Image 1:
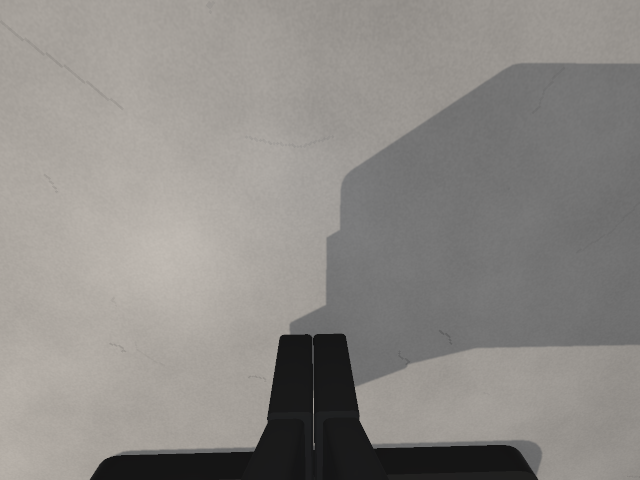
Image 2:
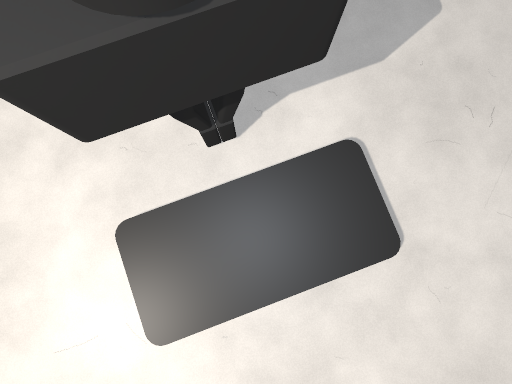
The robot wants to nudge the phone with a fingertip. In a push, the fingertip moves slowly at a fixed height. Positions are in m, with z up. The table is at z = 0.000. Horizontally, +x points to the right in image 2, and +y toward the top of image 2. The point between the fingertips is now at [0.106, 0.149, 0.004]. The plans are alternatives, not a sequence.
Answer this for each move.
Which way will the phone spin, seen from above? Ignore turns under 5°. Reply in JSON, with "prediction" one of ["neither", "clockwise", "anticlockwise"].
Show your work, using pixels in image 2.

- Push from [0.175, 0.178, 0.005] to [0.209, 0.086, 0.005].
Center of mass: [257, 238]
Path: [326, 79] to [388, 225]
Looking along the push, its line passes 0.075 m left of the center of mass.
Pushing on the left turns it clockwise.
Answer: {"prediction": "clockwise"}

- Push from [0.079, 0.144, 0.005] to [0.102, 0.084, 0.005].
Center of mass: [257, 238]
Path: [172, 131] to [206, 229]
Looking along the push, its line passes 0.026 m right of the center of mass.
Pushing on the right turns it counterclockwise.
Answer: {"prediction": "anticlockwise"}

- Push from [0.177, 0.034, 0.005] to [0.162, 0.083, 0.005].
Center of mass: [257, 238]
Path: [336, 317] to [308, 231]
Looking along the push, its line passes 0.030 m right of the center of mass.
Pushing on the right turns it counterclockwise.
Answer: {"prediction": "anticlockwise"}

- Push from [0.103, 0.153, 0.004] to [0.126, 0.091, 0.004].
Center of mass: [257, 238]
Path: [211, 116] to [248, 216]
Looking along the push, its line passes 0.001 m right of the center of mass.
That leaves almost no lever to turn it.
Answer: {"prediction": "neither"}

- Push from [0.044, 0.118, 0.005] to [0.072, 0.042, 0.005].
Center of mass: [257, 238]
Path: [111, 172] to [152, 302]
Looking along the push, its line passes 0.069 m right of the center of mass.
Pushing on the right turns it counterclockwise.
Answer: {"prediction": "anticlockwise"}
